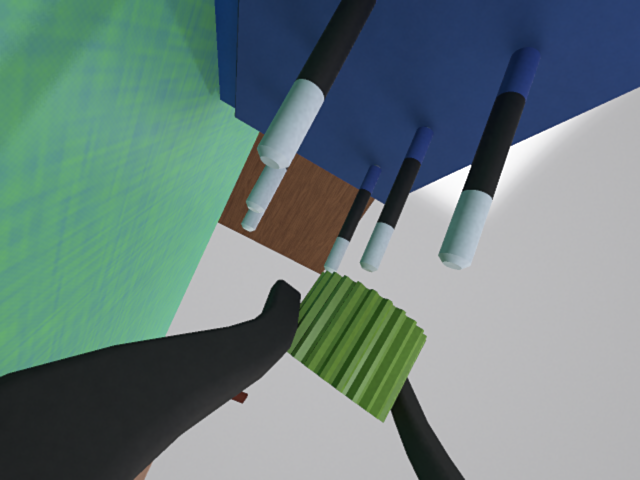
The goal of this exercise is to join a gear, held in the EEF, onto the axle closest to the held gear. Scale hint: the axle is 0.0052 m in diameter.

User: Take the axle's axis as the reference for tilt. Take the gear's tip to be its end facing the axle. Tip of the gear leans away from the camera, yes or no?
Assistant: Yes
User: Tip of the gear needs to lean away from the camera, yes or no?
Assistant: No
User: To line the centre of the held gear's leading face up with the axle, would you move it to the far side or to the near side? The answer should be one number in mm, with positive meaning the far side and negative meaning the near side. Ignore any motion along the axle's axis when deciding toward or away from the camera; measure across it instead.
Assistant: 5
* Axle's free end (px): (367, 269)
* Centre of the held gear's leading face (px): (370, 306)
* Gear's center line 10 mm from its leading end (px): (348, 342)
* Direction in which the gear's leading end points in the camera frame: [0.56, -0.76, 0.32]
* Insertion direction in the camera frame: [0.42, -0.88, 0.23]
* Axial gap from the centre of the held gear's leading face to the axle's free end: 9 mm
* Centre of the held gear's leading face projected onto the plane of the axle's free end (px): (384, 273)
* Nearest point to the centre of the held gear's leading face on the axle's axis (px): (353, 301)
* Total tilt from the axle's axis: 12°
